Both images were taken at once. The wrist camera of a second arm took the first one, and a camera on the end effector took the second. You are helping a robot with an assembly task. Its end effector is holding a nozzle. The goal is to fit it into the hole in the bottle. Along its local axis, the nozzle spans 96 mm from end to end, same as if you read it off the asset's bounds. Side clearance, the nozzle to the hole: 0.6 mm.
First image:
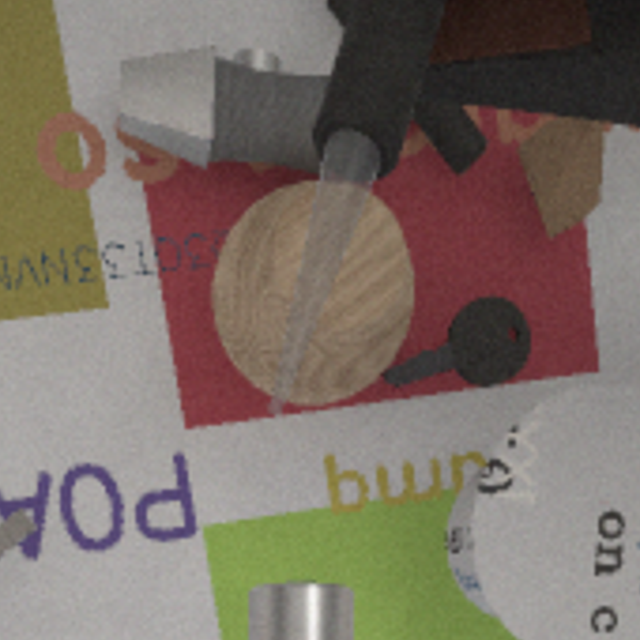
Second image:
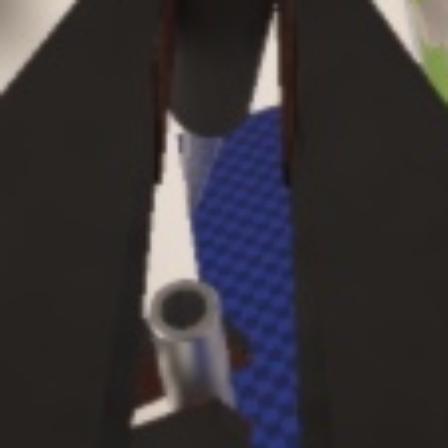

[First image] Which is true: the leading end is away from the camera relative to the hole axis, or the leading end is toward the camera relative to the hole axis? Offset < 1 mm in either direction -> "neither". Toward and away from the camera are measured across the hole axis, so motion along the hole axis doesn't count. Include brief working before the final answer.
The first image: leading end at [274, 413], hole at [301, 589]
The second image: leading end at [189, 212], hole at [183, 308]
Let g be the gap along the axis, d the offset away from the first image's camera, and s the offset to the right in the first image
s ≈ -3.3 mm
In the first image it looks 21.9 mm out along the axis: 0.99 g - 0.13 d = 21.9
In the second image it looks 4.2 mm across the axis (right is positive): 0.98 d - 0.18 s = 4.2
Solving: g = 22.6 mm, d = 3.7 mm
=> Away
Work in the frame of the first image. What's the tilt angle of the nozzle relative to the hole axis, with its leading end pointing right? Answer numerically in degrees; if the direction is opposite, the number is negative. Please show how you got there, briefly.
Leading end at [274, 413]
50 mm back along its center line: [376, 78]
If it were straight, that would be at [274, 8]
The difference has a component of 105.2 px right
At about 7.73 px/mm, that's 105.2 / 7.73 = 13.6 mm
Its tail end leans asin(13.6 / 50) = 16° that way, so its leading end points left
=> -16
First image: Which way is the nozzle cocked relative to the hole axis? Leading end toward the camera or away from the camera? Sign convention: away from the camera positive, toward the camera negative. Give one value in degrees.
-11
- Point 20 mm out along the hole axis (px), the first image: [301, 425]
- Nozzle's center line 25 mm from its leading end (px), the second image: [201, 145]
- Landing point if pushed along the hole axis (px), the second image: [203, 291]
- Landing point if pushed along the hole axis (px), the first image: [274, 593]
